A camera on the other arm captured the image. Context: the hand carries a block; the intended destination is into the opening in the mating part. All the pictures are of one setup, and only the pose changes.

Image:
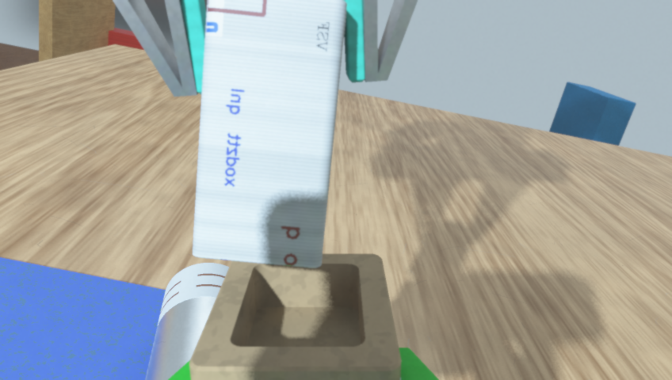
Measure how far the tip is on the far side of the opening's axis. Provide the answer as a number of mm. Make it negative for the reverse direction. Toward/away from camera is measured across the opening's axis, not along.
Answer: 4.1
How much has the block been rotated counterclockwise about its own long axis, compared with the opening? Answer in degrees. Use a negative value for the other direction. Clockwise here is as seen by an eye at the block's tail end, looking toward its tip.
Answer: 0
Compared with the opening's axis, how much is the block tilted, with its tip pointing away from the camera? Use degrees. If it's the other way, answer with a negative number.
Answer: -10
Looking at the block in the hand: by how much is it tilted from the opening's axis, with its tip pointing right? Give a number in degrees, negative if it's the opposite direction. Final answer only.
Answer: -7
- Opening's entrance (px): (302, 299)

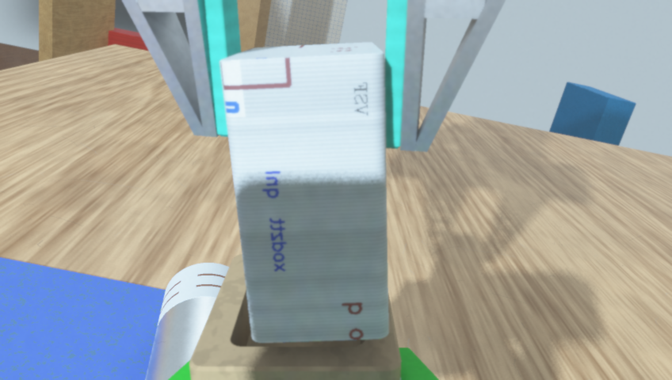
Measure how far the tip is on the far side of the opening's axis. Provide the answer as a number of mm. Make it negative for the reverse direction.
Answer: -3.7
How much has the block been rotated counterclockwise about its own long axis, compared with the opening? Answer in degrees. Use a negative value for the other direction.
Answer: -1
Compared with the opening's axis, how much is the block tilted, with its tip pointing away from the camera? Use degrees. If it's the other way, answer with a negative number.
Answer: 0
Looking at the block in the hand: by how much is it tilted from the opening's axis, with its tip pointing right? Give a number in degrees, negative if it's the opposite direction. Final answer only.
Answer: 3
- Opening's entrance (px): (302, 299)

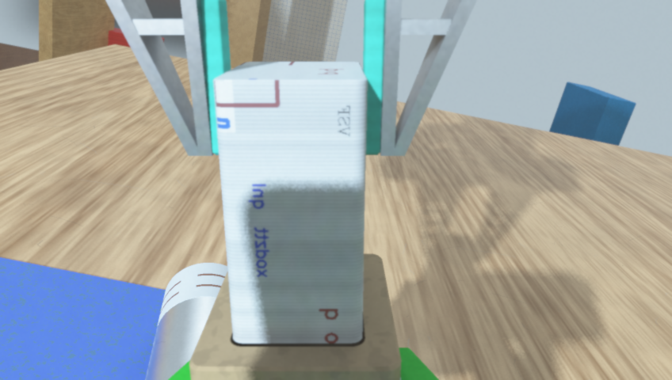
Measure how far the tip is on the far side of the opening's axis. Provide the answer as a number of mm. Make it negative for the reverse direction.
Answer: 0.0
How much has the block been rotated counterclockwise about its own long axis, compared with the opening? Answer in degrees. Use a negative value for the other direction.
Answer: 0
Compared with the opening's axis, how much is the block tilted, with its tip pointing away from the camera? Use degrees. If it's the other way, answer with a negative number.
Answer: 0
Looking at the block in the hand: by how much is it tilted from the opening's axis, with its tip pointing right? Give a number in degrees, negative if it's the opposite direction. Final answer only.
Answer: 0
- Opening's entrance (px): (302, 299)

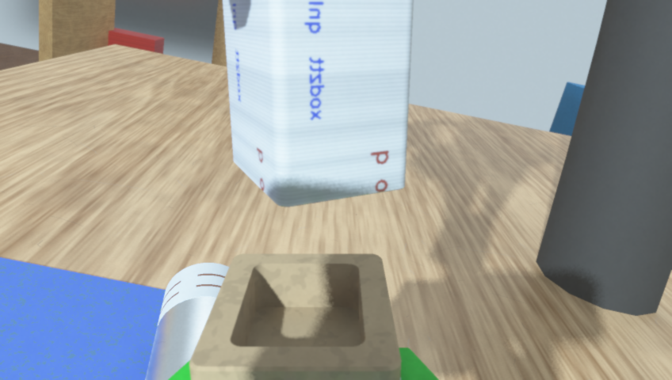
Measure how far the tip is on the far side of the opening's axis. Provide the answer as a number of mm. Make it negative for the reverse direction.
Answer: -0.2
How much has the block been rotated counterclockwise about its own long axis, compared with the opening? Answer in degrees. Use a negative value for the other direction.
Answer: 25
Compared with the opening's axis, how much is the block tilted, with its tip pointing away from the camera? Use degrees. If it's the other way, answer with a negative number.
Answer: 0
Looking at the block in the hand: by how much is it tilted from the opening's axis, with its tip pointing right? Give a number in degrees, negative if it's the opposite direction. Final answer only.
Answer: 0
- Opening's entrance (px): (302, 299)

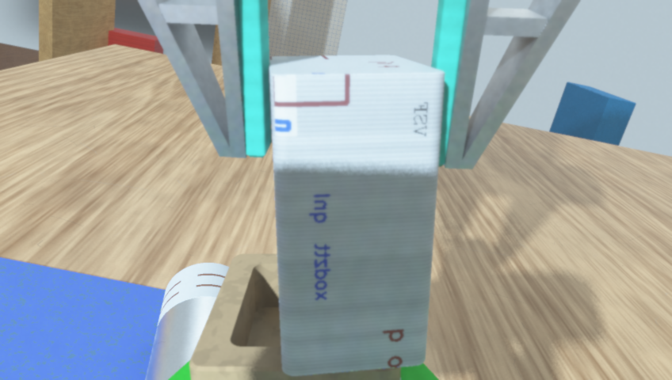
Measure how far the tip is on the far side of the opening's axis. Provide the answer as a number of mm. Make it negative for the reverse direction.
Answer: -8.0
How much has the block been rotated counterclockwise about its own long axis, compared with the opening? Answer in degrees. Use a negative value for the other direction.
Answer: 7
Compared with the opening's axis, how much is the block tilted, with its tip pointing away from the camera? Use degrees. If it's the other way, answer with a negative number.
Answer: 0
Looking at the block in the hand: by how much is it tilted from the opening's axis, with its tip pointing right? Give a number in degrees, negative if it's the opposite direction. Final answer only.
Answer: 0
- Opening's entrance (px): (302, 299)

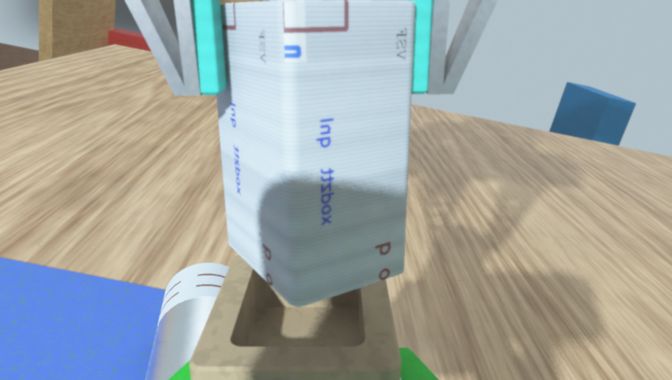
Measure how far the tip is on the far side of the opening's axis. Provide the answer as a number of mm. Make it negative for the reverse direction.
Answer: -2.1
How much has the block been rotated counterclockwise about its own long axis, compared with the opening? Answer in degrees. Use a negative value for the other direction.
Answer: 32
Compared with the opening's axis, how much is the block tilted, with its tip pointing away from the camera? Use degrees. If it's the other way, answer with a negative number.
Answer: 0
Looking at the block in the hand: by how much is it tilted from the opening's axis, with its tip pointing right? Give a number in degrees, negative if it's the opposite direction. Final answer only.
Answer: 0
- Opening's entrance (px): (302, 299)

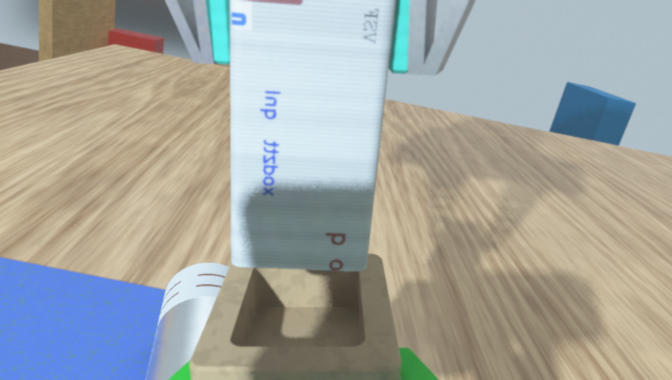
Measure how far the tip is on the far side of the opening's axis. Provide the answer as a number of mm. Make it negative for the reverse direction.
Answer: 0.2
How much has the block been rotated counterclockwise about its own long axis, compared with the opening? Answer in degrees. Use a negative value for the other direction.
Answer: 3
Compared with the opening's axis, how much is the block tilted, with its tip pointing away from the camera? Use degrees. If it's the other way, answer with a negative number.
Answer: 3
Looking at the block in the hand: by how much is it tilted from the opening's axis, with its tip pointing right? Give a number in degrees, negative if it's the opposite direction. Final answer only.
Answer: -4
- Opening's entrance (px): (302, 299)

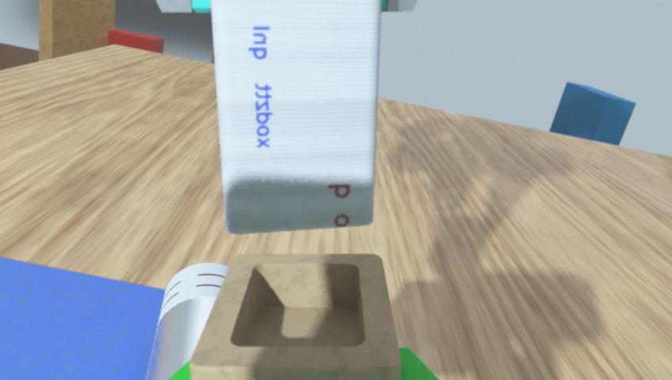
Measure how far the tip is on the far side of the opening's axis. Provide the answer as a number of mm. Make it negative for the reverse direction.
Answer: -3.5
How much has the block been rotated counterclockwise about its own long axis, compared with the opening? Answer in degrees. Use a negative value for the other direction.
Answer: 11
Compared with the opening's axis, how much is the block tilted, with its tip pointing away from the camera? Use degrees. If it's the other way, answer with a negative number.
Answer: 0
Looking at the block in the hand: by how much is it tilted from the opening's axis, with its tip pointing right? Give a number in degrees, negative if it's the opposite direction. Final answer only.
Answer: -1
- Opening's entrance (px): (302, 299)
